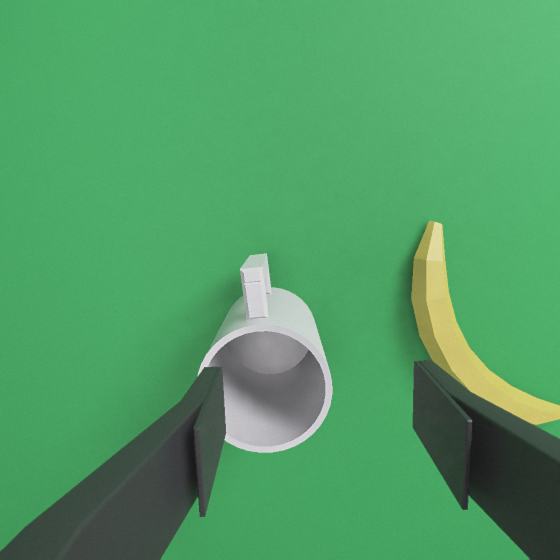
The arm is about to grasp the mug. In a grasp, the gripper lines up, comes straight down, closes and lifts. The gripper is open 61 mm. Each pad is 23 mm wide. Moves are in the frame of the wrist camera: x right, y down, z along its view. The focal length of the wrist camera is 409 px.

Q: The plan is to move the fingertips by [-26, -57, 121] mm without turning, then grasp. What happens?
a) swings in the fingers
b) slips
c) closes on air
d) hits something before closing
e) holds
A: e

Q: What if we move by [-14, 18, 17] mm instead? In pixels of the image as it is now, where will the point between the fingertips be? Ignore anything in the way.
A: [276, 434]

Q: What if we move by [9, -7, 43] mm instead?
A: [330, 351]

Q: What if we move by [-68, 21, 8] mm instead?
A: [119, 450]

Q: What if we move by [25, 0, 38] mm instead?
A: [369, 371]
